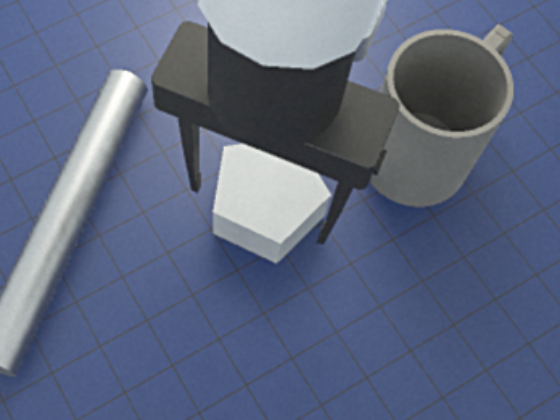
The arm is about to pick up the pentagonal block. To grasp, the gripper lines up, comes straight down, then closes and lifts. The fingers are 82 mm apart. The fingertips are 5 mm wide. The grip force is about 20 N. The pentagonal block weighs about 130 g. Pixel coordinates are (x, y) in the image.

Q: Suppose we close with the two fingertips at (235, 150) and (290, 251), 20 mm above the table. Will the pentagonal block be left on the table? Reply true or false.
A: false
